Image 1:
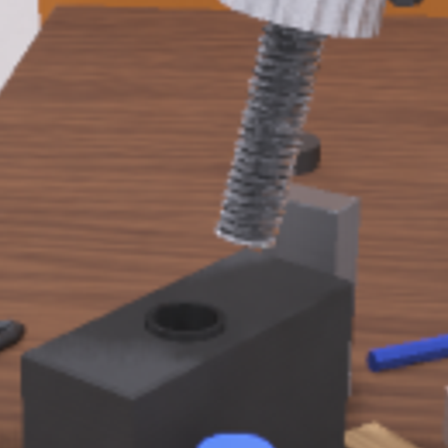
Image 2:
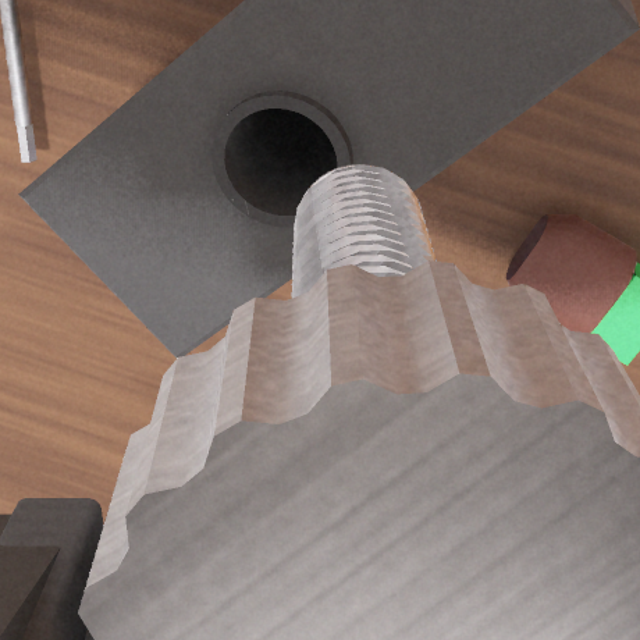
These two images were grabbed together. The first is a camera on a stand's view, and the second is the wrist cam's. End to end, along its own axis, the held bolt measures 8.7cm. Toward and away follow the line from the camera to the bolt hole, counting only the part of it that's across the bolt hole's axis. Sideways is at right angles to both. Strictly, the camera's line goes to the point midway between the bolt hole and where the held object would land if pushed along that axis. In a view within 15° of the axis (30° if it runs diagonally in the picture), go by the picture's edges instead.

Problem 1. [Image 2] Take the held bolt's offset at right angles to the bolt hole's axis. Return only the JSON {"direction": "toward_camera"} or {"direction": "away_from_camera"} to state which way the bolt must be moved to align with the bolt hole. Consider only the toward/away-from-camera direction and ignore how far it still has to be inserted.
{"direction": "away_from_camera"}

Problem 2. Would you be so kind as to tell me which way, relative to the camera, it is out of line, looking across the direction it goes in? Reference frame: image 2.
Toward the camera

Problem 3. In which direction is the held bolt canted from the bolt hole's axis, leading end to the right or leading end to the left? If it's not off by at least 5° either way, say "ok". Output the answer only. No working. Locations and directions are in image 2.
Left

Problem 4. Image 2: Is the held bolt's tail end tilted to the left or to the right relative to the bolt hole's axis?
Right

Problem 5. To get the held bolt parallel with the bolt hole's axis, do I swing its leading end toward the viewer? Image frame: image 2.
Yes
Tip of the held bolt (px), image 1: [245, 238]
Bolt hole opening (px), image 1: [185, 317]
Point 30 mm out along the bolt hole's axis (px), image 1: [186, 227]
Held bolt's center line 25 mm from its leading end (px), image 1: [263, 160]
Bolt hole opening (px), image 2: [280, 163]
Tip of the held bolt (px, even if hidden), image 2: [359, 222]
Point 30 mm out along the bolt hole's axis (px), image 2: [232, 237]
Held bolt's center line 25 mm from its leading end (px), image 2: [367, 293]
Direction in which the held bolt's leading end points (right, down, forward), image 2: [-0.09, -0.30, 0.95]
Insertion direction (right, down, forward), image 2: [0.13, -0.36, 0.93]
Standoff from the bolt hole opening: 2.48 cm
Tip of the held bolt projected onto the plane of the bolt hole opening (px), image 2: [383, 162]
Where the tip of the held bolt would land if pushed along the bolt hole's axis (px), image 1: [243, 311]
